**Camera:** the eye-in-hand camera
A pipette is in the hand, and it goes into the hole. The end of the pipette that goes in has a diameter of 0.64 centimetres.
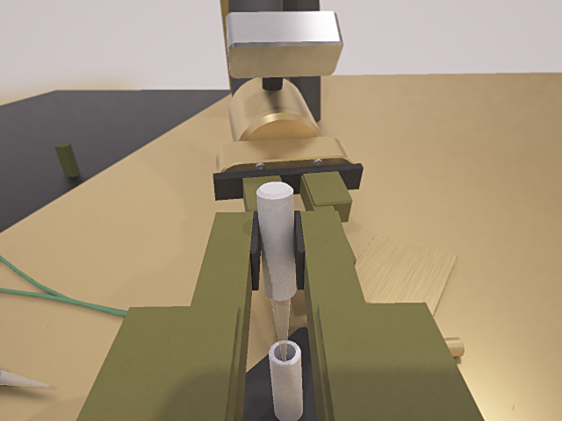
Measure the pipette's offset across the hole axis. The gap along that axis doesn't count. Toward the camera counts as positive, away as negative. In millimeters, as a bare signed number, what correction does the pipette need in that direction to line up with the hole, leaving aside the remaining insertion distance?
-9
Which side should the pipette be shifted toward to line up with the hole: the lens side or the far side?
the far side
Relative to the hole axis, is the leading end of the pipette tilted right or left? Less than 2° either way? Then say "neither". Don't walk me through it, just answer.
neither
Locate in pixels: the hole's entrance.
(284, 352)
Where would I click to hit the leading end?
(284, 361)
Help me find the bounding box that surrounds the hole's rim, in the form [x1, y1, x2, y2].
[273, 343, 295, 361]
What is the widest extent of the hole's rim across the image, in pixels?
22 px
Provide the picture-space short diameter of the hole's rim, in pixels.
18 px
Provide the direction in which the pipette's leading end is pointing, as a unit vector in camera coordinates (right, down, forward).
[0.04, 0.88, 0.47]
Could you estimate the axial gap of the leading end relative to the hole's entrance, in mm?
6 mm
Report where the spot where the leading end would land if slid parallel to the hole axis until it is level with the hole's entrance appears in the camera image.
(285, 373)
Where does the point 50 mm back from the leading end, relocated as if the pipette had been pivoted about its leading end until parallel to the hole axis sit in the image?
(275, 239)
